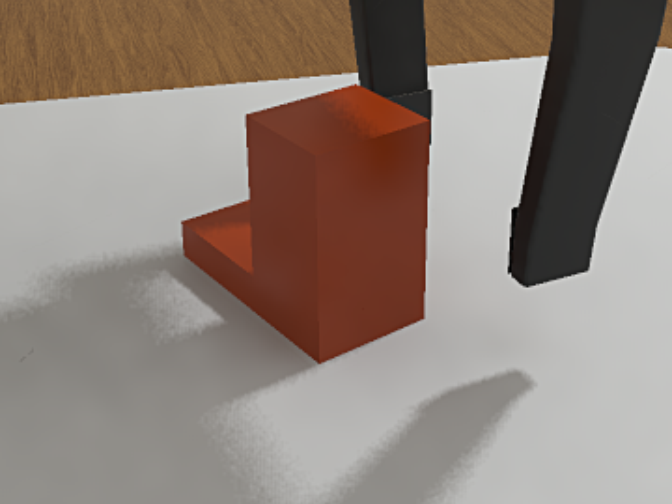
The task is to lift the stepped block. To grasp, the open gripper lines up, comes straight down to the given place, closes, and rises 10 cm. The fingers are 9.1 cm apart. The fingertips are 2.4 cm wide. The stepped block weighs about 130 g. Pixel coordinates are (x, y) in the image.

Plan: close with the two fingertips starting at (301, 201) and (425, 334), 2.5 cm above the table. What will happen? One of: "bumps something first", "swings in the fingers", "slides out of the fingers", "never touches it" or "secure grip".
secure grip
